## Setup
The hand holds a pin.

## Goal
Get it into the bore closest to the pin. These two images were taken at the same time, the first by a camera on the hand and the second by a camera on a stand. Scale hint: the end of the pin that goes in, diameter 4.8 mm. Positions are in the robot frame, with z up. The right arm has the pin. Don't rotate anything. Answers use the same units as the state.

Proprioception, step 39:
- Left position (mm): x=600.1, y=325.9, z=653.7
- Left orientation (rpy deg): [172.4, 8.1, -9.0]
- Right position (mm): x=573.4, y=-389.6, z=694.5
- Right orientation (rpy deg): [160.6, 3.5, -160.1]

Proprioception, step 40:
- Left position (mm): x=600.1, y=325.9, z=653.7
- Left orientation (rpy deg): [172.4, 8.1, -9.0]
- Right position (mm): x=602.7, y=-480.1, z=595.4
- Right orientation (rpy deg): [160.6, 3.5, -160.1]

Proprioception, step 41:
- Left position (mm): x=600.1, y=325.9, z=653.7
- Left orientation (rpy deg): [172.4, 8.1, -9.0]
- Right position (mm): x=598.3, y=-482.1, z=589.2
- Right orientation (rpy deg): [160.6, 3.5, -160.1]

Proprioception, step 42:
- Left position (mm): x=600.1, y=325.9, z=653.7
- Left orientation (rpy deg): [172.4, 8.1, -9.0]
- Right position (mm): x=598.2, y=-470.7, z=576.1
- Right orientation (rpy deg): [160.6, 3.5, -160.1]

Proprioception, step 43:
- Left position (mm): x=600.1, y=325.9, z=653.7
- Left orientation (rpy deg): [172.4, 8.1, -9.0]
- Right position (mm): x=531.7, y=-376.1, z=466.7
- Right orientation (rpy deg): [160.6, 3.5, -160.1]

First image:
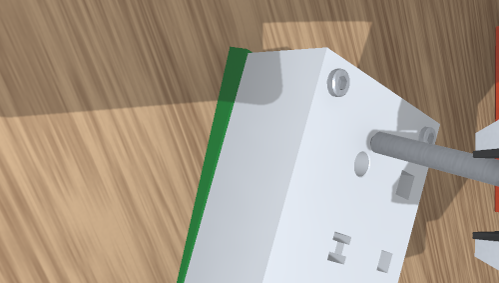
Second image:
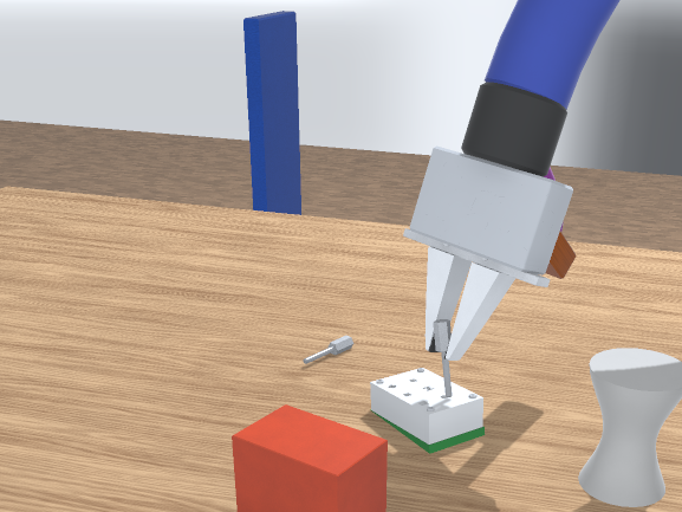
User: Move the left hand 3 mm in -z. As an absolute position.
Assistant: x=600.1, y=325.9, z=650.7
